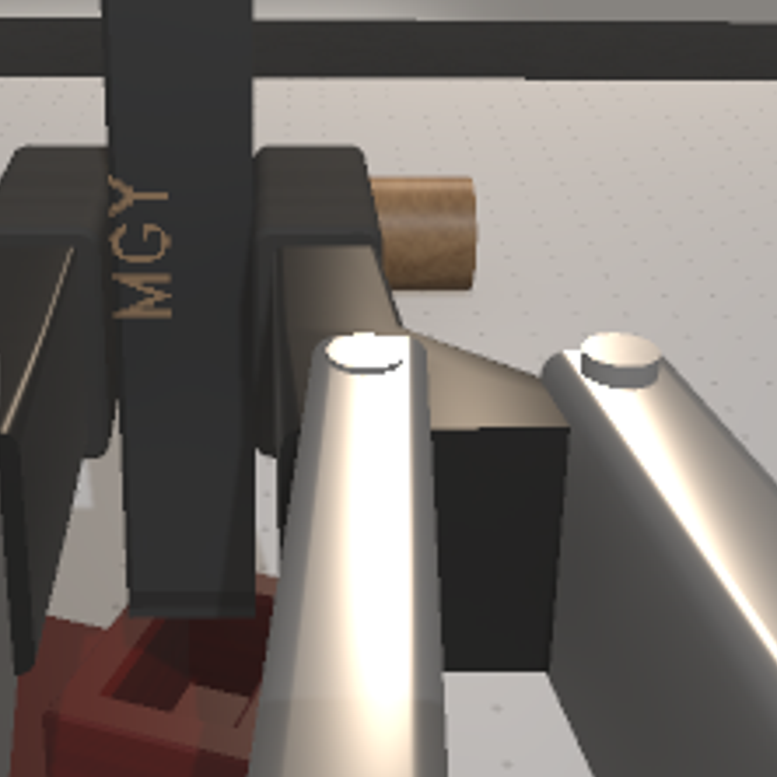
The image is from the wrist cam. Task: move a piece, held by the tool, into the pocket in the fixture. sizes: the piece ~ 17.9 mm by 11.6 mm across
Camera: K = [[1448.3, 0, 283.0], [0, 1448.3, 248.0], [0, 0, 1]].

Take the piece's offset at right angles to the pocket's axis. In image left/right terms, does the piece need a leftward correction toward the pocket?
No

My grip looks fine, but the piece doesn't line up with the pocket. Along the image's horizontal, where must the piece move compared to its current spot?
To the right of it.

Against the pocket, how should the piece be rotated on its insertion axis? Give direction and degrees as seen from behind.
Clockwise 20°

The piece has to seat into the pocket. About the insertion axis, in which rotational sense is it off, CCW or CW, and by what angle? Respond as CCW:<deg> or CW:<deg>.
CCW:20
